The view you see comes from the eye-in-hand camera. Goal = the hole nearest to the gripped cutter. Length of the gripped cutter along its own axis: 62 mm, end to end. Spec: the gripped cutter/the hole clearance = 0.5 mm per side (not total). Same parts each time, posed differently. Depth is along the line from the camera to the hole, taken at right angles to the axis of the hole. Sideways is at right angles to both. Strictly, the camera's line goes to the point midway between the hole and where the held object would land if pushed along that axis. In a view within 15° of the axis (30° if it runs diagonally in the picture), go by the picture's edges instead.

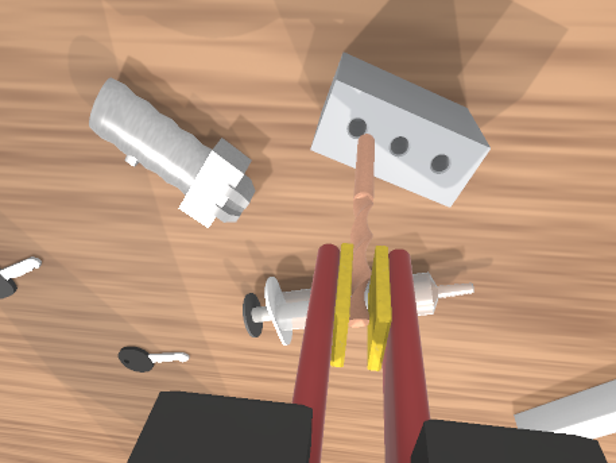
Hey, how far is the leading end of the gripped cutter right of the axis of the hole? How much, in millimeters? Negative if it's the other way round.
3

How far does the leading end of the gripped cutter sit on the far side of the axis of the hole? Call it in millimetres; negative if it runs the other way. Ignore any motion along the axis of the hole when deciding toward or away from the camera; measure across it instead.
-2

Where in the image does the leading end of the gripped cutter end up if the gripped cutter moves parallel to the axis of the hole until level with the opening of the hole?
[366, 119]

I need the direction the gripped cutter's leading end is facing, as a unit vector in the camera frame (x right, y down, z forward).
[0.13, -0.75, 0.64]

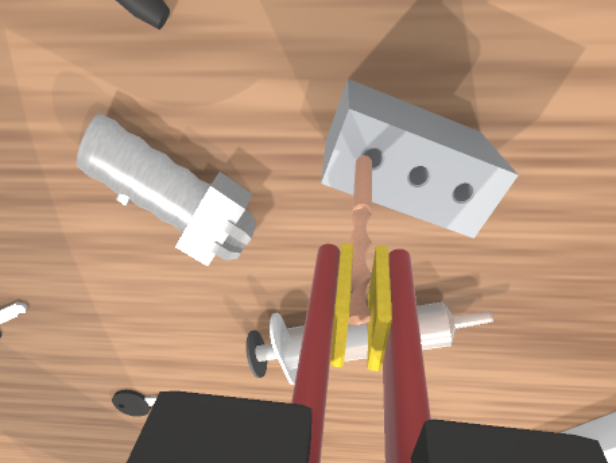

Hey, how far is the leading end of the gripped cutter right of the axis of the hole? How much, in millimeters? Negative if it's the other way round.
-3

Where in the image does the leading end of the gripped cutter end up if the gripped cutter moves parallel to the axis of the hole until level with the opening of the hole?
[363, 160]

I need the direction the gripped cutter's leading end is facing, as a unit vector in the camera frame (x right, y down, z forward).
[0.13, -0.68, 0.72]

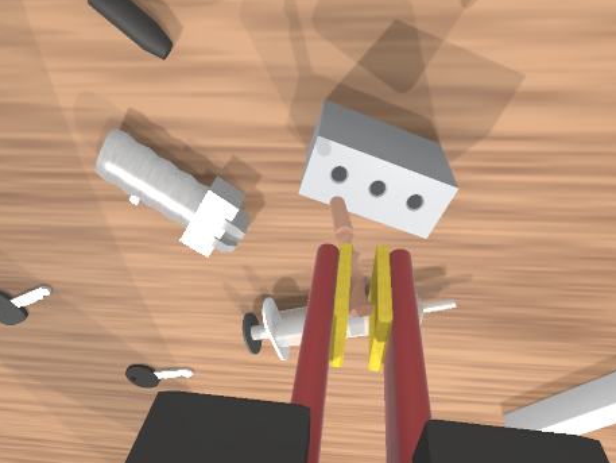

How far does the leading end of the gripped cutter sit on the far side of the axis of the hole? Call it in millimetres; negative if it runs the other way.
-2

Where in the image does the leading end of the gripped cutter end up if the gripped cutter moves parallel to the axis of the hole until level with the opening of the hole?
[339, 169]

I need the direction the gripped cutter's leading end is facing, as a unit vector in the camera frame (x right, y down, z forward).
[0.02, -0.51, 0.86]

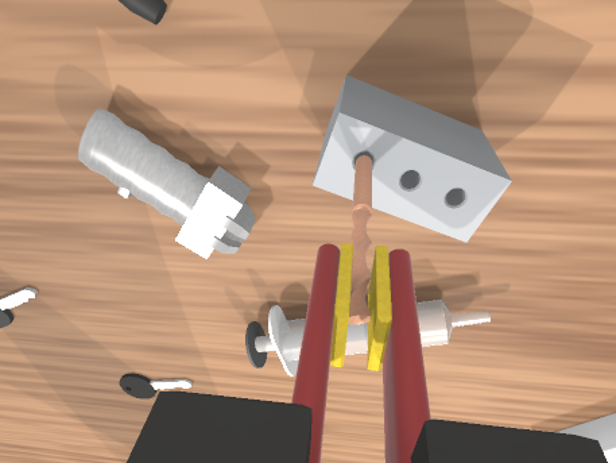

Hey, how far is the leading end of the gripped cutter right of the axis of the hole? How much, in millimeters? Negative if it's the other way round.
0

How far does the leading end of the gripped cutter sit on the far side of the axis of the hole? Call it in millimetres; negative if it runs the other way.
0

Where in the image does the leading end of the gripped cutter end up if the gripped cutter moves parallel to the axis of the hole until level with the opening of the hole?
[363, 162]

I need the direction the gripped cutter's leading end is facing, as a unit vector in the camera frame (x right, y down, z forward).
[0.13, -0.68, 0.72]

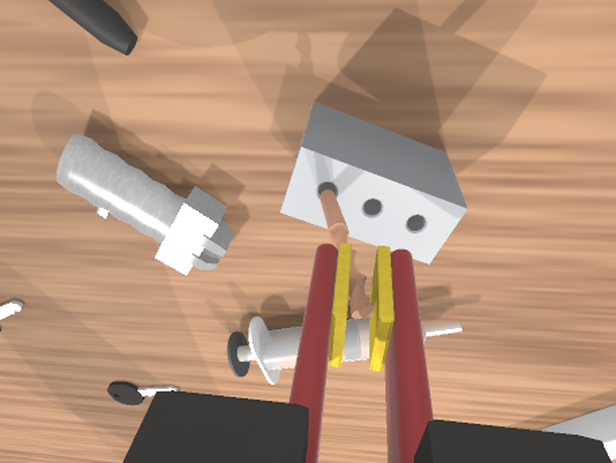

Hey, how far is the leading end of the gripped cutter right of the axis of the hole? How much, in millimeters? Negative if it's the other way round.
0

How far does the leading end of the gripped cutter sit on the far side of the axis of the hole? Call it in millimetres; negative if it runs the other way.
1

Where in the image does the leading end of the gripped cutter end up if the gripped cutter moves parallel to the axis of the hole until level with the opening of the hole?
[327, 196]

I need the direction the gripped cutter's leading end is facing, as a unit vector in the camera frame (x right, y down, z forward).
[-0.03, -0.54, 0.84]

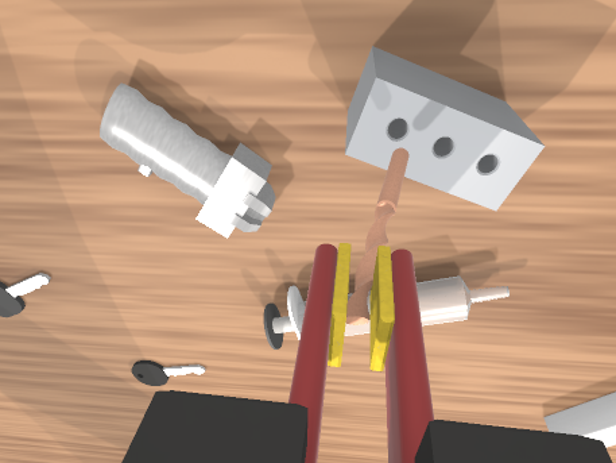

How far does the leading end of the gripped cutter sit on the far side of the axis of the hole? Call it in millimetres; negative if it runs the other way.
4

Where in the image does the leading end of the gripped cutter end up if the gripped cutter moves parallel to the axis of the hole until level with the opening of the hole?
[398, 143]

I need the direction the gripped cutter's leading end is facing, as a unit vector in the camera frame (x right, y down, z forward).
[0.28, -0.69, 0.66]

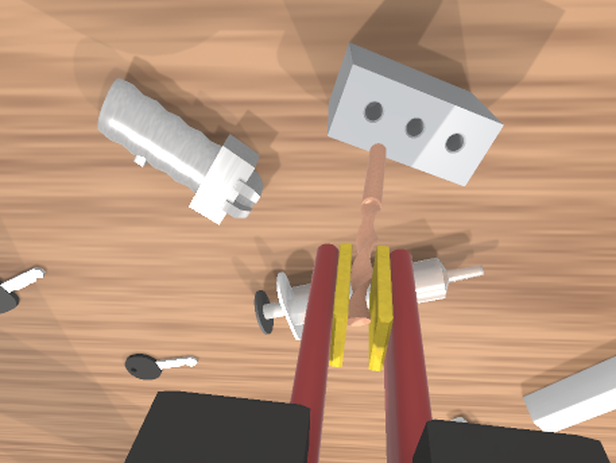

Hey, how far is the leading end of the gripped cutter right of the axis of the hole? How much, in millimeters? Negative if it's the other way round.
-1

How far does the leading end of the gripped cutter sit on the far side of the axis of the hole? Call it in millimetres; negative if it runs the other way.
3

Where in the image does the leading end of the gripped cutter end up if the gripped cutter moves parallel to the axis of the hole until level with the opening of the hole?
[371, 122]

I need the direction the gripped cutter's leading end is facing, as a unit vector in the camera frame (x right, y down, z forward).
[0.18, -0.72, 0.67]
